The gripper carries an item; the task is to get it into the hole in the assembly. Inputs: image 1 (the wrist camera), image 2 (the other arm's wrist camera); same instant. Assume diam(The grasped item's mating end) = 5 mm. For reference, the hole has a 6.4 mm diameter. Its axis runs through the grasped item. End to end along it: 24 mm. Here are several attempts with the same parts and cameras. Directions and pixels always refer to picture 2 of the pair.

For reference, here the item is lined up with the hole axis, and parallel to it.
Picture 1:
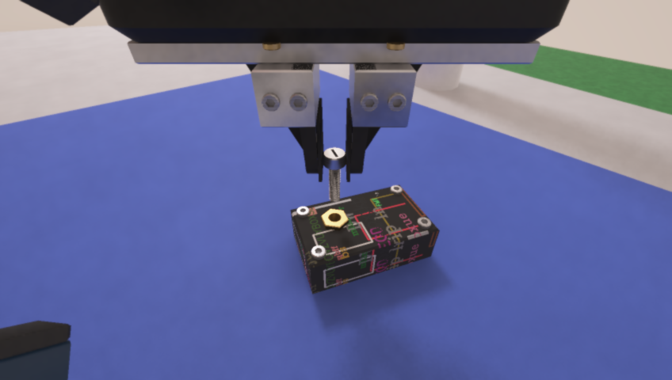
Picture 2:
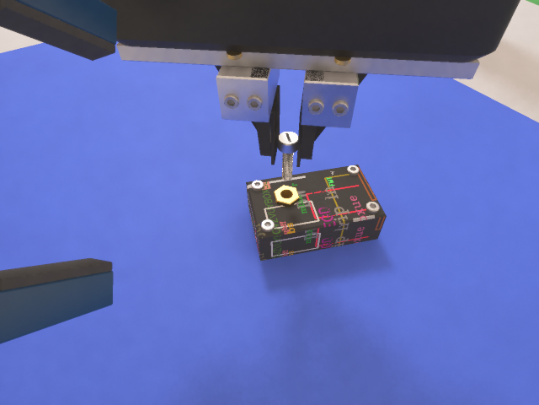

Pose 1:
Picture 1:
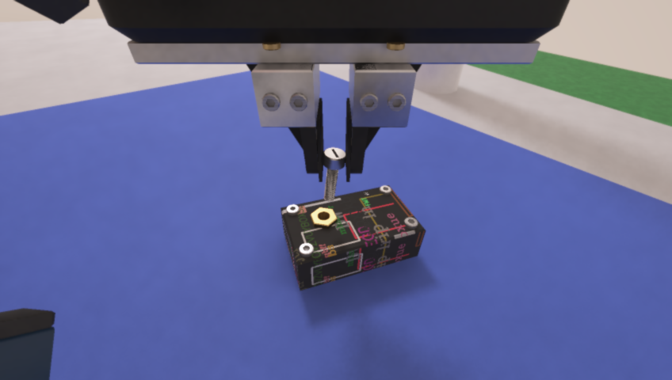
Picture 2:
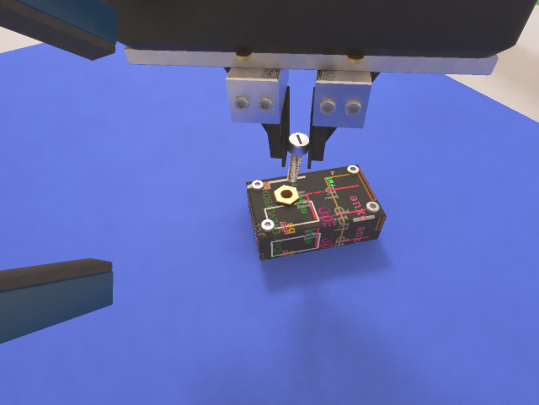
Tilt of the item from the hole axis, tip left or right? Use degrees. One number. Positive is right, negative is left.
-5.2
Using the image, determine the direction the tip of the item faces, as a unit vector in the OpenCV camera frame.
[-0.07, 0.64, 0.77]

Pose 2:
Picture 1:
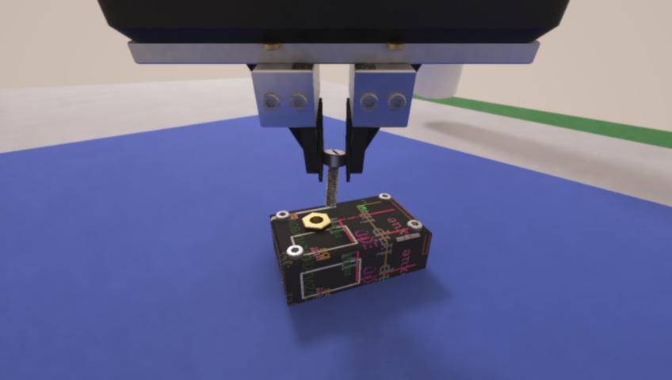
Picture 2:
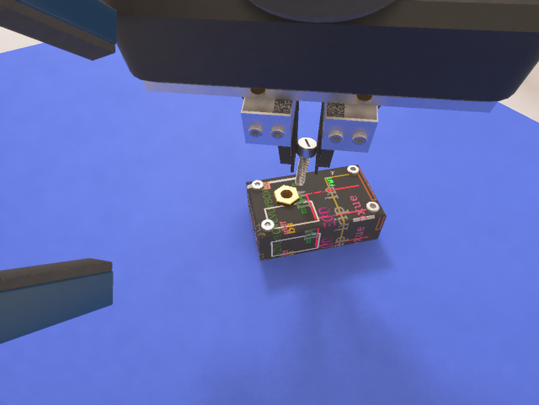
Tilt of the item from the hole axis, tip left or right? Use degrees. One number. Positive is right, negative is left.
-5.3
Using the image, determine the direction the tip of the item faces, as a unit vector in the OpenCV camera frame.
[-0.08, 0.70, 0.71]

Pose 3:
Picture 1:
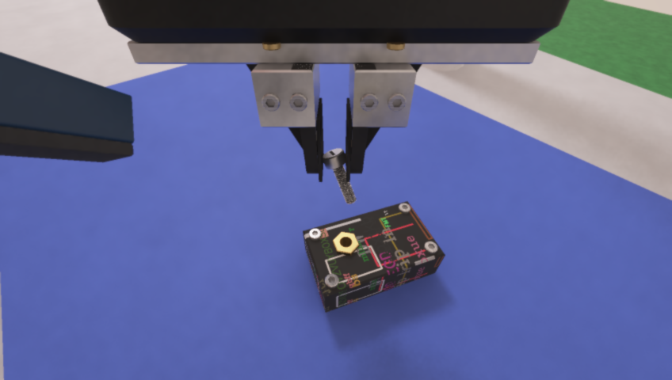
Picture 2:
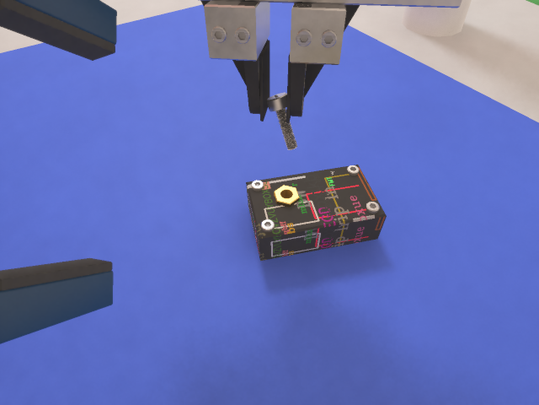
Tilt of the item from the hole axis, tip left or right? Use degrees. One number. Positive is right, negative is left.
19.0
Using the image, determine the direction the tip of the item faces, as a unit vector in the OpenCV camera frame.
[0.32, 0.85, 0.43]

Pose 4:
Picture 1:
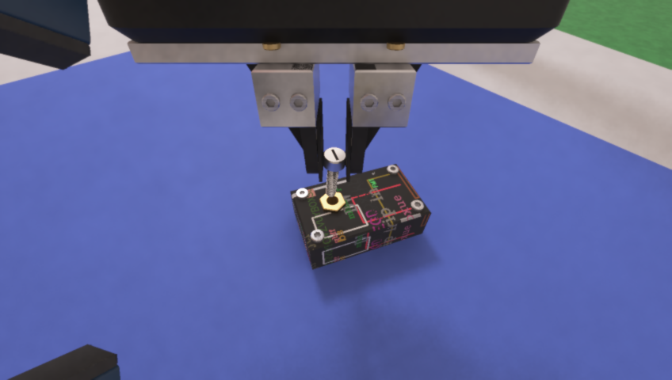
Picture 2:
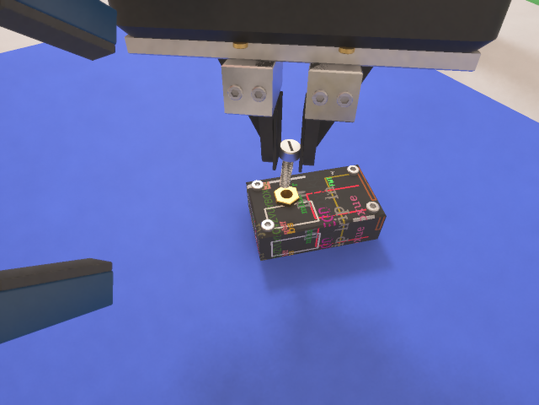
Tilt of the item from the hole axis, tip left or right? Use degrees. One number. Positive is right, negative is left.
-4.9
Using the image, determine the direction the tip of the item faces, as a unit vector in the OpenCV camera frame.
[-0.07, 0.64, 0.77]
